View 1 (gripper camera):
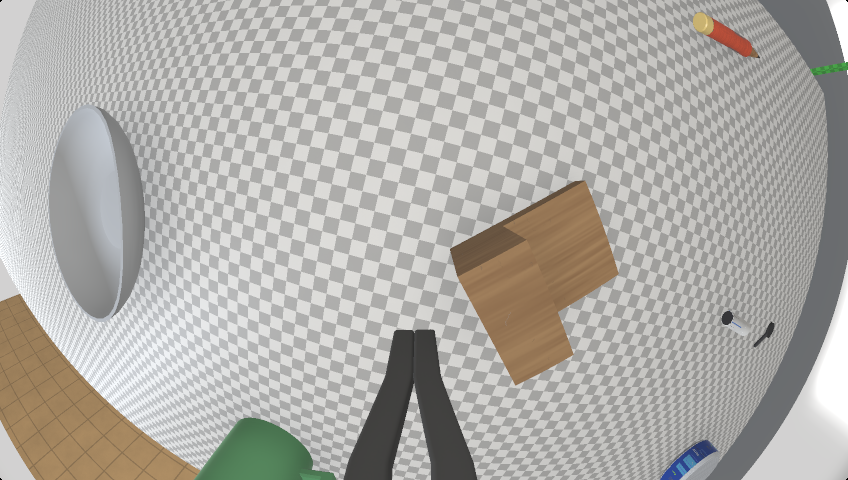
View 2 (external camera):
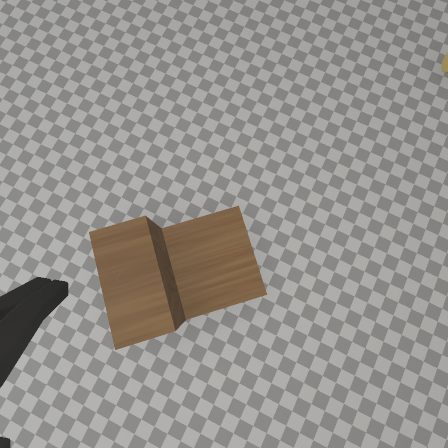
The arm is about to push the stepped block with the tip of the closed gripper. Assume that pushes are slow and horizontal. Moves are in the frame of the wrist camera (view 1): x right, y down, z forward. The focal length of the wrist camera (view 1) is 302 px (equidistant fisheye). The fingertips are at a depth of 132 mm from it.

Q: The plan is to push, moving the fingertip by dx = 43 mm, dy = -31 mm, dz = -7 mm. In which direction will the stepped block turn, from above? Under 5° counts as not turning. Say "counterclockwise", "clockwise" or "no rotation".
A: clockwise

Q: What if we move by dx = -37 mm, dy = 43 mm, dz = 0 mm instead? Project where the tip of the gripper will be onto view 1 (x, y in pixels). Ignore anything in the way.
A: (341, 410)

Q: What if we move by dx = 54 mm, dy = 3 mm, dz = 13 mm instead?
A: (520, 330)

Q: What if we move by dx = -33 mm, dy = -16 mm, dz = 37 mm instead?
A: (359, 287)

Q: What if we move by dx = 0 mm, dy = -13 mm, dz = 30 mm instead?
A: (416, 296)

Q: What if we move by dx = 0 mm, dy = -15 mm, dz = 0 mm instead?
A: (414, 304)
